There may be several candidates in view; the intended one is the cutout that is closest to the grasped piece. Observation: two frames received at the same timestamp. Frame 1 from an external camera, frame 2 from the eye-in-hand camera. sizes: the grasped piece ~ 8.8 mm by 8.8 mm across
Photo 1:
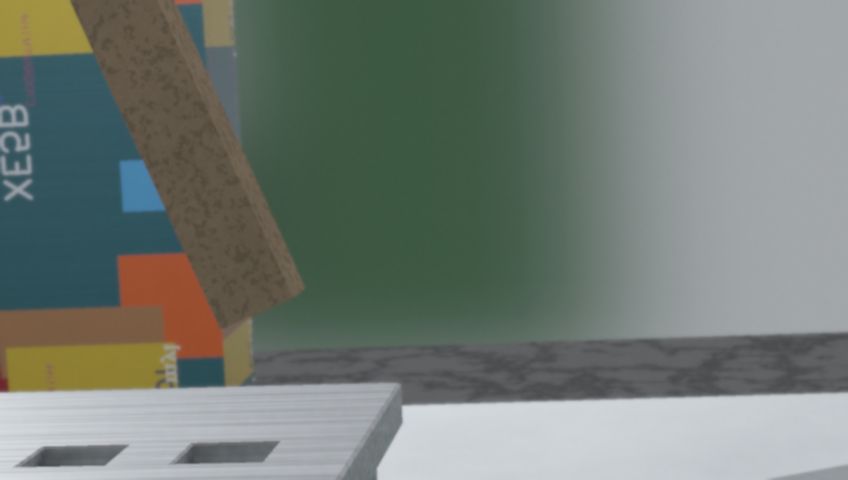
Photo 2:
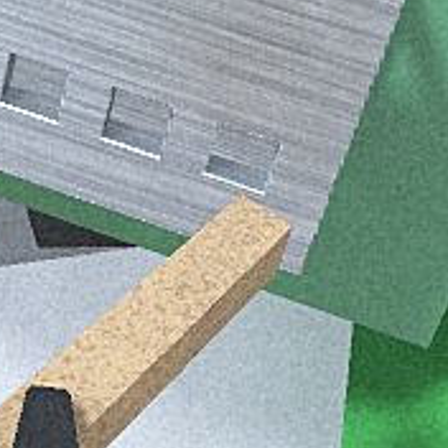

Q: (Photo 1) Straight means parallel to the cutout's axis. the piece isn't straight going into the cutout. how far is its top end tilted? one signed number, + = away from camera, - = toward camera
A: +5°
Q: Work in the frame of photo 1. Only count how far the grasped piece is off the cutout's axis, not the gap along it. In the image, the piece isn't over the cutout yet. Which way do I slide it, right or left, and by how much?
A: Left, 5.1 mm
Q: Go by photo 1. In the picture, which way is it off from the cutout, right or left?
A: right
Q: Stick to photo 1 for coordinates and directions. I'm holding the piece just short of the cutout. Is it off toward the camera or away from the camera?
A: It's off toward the camera.
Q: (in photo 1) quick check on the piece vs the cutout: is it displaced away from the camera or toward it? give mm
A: toward the camera, 0.9 mm
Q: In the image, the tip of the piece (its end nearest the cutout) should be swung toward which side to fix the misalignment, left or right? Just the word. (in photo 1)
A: left
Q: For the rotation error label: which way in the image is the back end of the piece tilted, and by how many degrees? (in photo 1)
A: Left, 21°
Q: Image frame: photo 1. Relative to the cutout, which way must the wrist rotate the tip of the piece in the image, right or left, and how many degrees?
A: Left, 21 degrees
